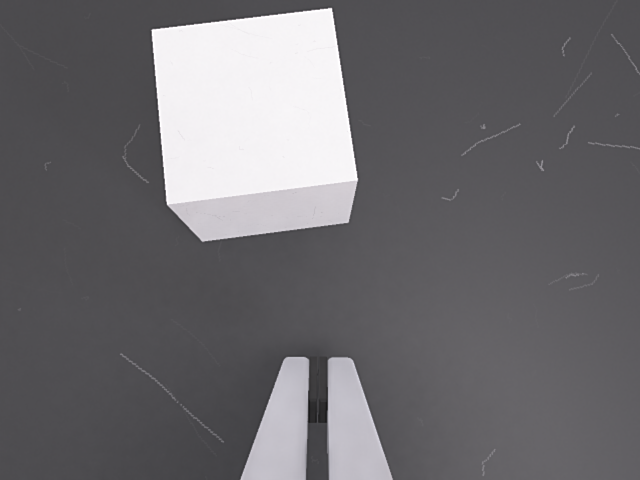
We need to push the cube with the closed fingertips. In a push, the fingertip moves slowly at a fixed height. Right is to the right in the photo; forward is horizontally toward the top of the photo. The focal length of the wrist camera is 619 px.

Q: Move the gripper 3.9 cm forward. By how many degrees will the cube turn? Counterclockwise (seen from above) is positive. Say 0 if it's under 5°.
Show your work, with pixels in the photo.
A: The push goes from (318, 366) to (319, 192).
In the photo, it goes mostly up.
The center of mass is at (260, 136). Projected to the push's height, it's at (262, 142).
The push's line passes right of the center of mass.
Pushing up, right of the center of mass, turns it counterclockwise.
Answer: 7
